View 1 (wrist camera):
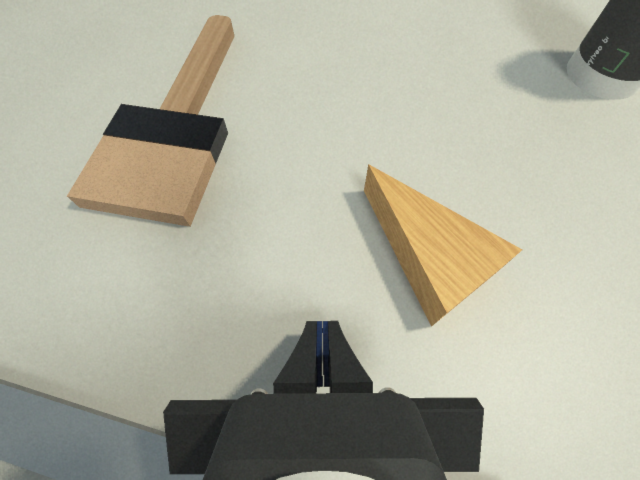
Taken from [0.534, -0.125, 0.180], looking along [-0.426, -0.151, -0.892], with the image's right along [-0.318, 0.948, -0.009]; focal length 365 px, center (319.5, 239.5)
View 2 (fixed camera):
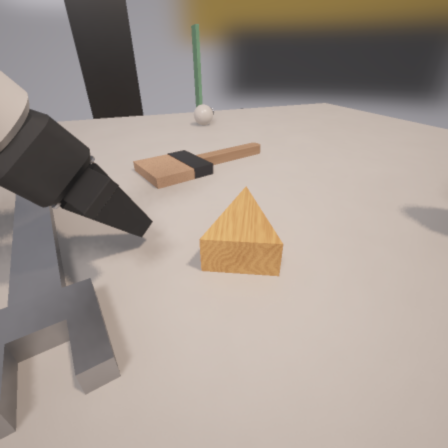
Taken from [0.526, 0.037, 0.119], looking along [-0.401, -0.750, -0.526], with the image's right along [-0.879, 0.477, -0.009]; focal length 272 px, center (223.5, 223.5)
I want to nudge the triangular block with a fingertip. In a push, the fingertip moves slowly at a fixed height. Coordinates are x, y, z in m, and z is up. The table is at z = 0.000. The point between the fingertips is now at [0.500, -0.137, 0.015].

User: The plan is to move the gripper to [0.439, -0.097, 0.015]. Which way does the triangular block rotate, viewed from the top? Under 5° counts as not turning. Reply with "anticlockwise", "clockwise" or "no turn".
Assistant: no turn

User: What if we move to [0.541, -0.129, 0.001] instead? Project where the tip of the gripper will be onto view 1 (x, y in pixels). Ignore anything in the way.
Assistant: [310, 439]
